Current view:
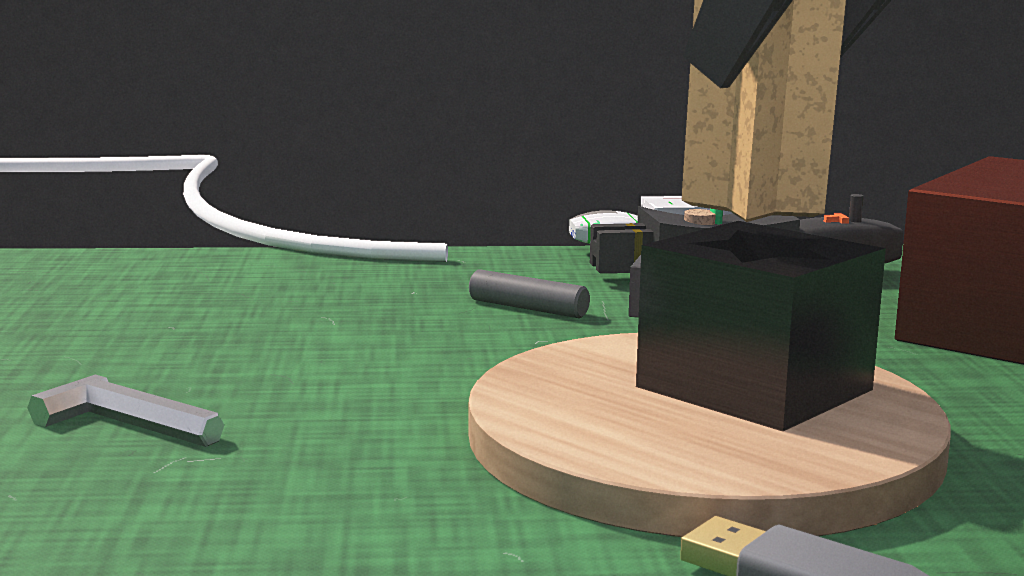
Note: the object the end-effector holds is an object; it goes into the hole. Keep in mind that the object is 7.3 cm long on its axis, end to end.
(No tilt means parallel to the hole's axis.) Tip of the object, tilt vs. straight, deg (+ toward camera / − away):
-3°
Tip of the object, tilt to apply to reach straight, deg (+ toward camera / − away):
3°
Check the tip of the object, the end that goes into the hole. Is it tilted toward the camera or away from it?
Away from it
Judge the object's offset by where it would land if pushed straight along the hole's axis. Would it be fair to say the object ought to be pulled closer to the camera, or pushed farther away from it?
pulled
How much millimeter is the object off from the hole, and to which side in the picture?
2.7 mm to the left
